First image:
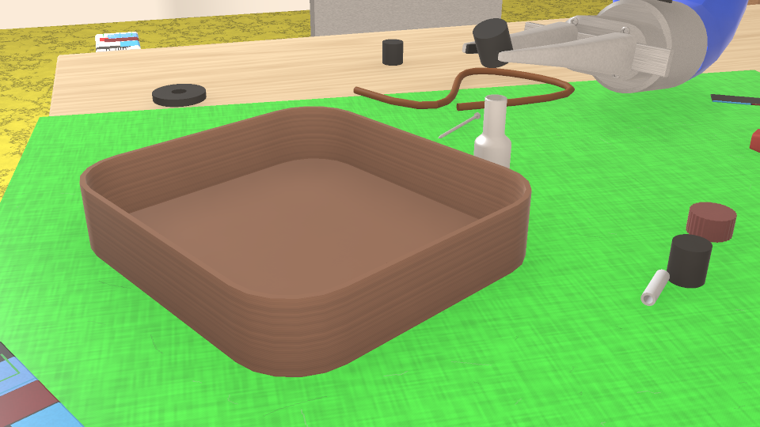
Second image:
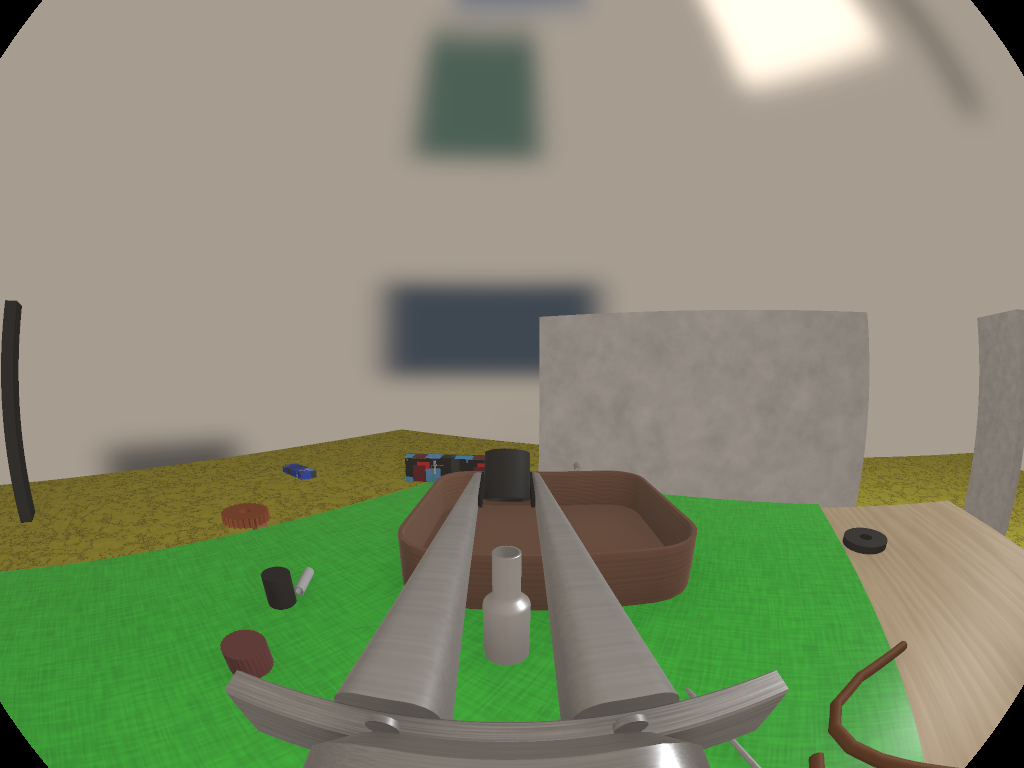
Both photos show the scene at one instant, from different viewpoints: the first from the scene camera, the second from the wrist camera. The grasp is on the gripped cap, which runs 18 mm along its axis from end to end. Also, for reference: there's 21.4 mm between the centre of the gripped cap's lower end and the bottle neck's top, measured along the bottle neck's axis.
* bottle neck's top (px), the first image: x=496, y=97
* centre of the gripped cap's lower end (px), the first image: x=497, y=58
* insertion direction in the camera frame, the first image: [0.00, 0.90, 0.44]
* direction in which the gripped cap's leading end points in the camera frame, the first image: [0.30, 0.69, 0.66]
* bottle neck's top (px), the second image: x=506, y=551
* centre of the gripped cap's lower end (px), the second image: x=506, y=500
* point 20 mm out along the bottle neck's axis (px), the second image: x=506, y=504
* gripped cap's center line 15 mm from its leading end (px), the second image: x=507, y=461
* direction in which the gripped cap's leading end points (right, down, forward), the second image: [-0.02, 0.92, -0.40]
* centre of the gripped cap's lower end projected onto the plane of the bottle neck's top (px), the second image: x=506, y=550
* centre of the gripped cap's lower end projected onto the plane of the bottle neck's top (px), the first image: x=494, y=98
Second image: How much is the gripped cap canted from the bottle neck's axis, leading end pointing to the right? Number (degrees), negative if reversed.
-1
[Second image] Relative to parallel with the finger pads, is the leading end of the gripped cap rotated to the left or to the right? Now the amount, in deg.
left, 1 degree
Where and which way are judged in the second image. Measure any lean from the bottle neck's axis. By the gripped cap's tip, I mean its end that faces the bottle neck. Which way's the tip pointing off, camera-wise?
Toward the camera.
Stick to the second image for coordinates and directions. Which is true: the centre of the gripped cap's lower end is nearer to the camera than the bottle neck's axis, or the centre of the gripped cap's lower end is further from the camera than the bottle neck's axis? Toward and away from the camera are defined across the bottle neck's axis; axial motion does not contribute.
further
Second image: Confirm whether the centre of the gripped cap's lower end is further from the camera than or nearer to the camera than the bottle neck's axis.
further
